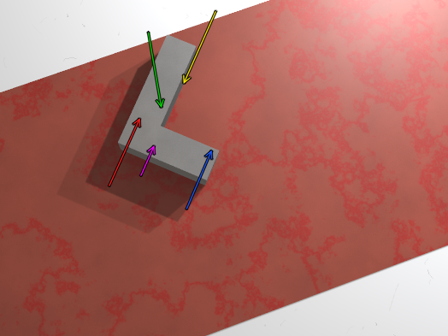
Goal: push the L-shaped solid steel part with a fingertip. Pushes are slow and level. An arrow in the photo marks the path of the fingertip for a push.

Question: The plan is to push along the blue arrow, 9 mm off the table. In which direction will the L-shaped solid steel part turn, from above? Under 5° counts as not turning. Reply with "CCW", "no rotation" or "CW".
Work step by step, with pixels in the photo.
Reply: The push goes from (186, 208) to (211, 151).
In the photo, it goes mostly up.
The center of mass is at (166, 117).
The push's line passes right of the center of mass.
Pushing up, right of the center of mass, turns it counterclockwise.
Answer: CCW
